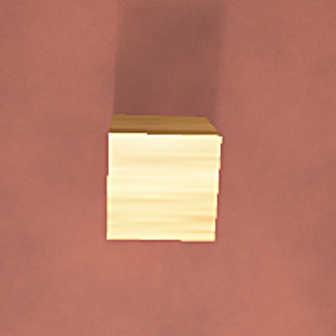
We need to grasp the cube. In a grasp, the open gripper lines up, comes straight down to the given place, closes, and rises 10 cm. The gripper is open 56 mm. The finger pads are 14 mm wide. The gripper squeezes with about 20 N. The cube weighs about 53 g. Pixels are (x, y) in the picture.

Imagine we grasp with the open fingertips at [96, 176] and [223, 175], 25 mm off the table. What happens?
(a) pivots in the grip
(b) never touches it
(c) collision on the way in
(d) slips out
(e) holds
e
